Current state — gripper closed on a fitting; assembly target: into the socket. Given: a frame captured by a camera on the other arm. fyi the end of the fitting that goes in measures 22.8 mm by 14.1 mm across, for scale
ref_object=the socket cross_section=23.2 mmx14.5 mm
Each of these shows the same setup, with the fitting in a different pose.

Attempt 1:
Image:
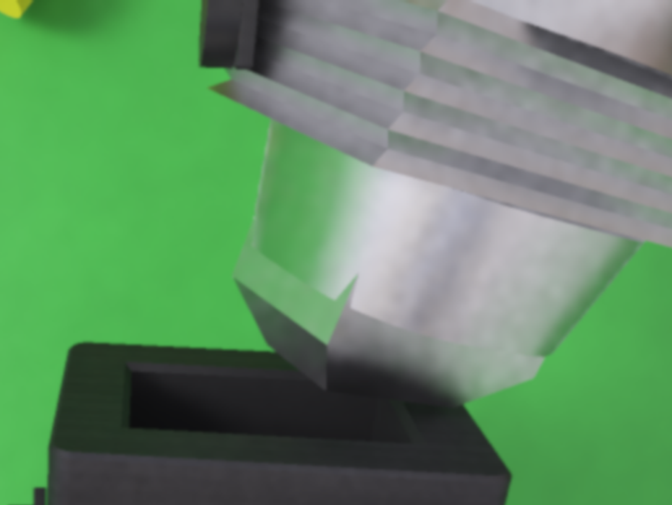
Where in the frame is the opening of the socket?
(263, 399)
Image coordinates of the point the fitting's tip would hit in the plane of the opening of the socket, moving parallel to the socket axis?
(355, 403)

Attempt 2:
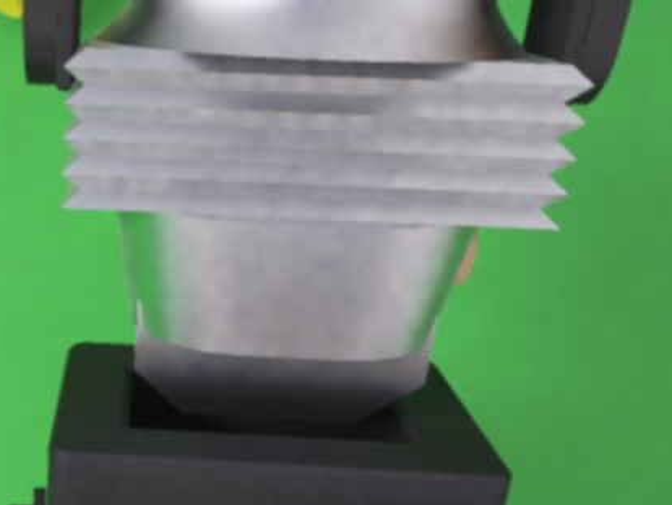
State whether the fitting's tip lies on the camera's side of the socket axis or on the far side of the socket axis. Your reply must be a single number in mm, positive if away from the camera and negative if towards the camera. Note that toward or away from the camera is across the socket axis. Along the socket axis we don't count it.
0.0
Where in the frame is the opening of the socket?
(263, 399)
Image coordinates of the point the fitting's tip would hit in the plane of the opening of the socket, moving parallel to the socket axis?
(263, 399)

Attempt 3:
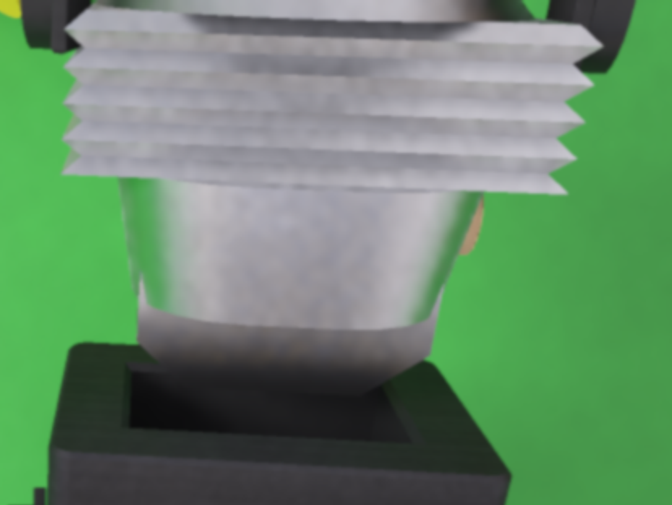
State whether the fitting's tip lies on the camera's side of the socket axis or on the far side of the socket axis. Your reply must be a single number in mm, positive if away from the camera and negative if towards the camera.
-0.1
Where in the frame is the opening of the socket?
(263, 399)
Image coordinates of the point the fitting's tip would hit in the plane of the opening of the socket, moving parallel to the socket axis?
(263, 400)

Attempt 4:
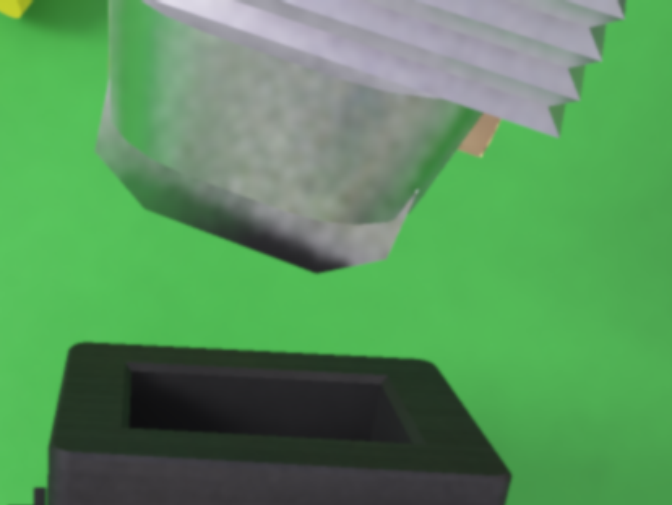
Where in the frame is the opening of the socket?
(263, 399)
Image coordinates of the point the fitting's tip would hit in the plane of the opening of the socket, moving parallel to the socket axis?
(225, 398)

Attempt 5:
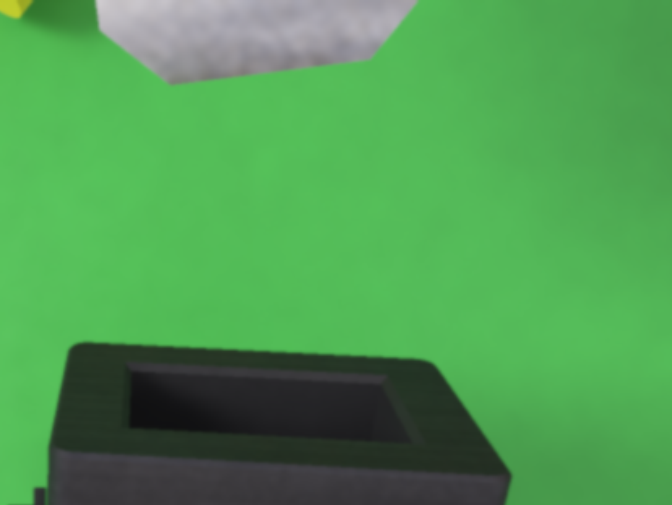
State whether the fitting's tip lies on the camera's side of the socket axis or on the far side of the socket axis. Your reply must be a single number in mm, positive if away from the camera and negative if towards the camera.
0.2
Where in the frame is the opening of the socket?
(263, 399)
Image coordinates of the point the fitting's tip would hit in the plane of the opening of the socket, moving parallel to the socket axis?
(236, 396)

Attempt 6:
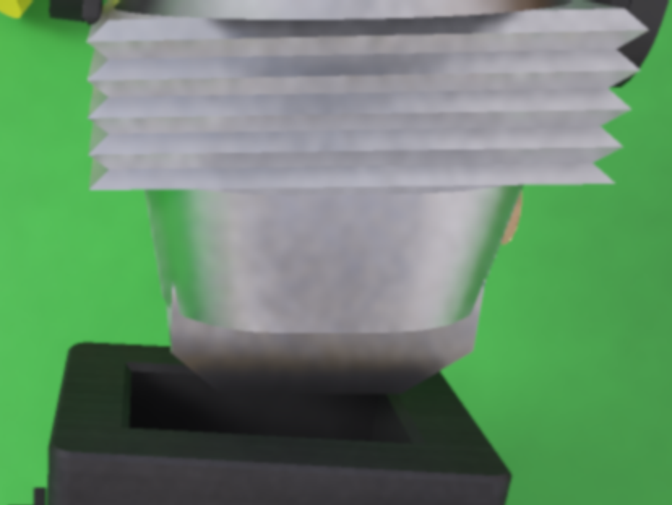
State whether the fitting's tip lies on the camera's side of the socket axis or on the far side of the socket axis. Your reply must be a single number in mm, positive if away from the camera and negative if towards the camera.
-1.3
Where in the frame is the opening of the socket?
(263, 399)
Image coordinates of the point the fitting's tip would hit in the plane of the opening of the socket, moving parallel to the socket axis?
(297, 408)
